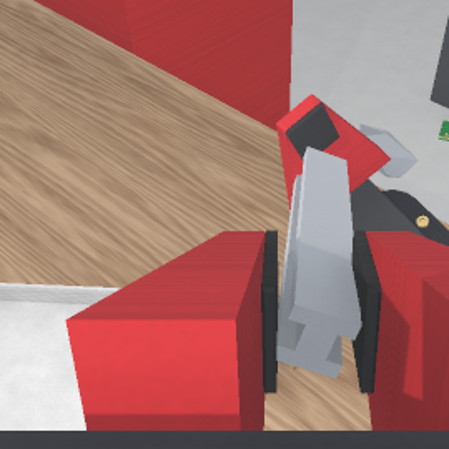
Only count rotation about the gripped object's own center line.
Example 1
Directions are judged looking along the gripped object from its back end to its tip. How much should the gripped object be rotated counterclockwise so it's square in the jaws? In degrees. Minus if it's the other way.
+18.9
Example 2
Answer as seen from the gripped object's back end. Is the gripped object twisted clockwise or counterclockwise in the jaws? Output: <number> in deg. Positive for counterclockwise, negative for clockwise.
-18.9
